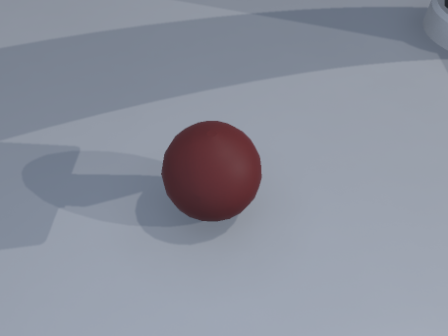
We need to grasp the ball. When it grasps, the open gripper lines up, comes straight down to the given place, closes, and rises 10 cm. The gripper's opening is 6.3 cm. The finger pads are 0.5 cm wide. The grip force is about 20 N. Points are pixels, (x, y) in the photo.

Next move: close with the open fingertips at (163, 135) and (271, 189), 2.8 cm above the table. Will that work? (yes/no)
yes
